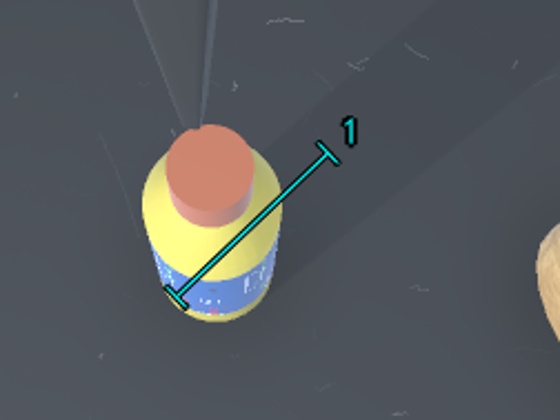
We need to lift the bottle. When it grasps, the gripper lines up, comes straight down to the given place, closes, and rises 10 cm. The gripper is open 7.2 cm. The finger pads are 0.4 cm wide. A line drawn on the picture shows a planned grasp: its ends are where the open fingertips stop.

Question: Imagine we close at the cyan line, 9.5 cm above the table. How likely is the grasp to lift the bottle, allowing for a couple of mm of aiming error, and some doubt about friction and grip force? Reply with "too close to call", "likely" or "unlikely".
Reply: unlikely
